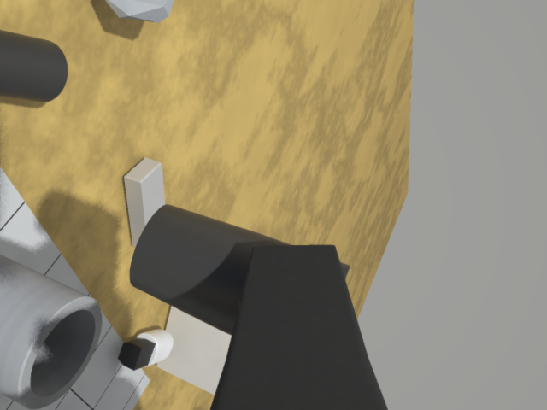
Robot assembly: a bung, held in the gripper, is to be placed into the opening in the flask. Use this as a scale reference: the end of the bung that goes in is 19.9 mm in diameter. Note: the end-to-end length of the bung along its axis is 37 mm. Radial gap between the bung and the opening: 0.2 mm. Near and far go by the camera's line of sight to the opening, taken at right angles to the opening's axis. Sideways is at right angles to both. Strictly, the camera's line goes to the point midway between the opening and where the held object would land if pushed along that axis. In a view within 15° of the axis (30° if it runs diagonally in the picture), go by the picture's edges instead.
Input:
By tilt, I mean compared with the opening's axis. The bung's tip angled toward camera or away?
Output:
toward

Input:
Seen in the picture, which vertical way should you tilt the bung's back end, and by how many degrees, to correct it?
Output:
Down, 2°

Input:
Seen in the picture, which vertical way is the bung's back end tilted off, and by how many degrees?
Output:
Up, 2°

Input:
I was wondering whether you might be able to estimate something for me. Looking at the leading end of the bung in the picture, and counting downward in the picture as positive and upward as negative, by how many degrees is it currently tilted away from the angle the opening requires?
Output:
+2°

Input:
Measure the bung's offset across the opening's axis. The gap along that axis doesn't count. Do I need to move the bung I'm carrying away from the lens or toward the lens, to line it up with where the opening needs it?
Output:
I need to move it away from the lens.

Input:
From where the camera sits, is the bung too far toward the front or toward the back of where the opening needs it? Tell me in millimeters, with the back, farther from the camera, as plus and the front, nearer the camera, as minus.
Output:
-16.5 mm

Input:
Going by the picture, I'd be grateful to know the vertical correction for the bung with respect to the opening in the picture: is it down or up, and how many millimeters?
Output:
Down, 27.0 mm

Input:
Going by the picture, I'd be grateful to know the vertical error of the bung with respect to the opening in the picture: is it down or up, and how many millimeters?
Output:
Up, 27.0 mm
